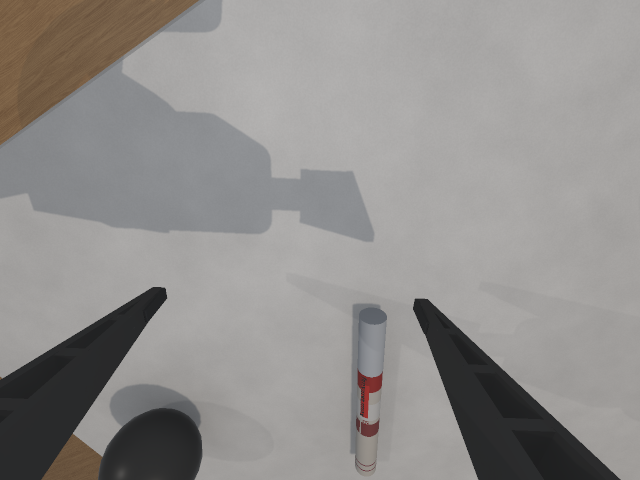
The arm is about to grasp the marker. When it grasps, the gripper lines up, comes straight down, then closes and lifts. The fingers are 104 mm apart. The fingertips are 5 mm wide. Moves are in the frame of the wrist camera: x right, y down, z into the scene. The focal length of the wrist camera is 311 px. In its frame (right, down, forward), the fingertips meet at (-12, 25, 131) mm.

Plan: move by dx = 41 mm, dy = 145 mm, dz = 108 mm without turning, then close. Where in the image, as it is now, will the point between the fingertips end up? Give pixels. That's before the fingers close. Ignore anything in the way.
(357, 460)

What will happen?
It's held firmly, and lifts cleanly.
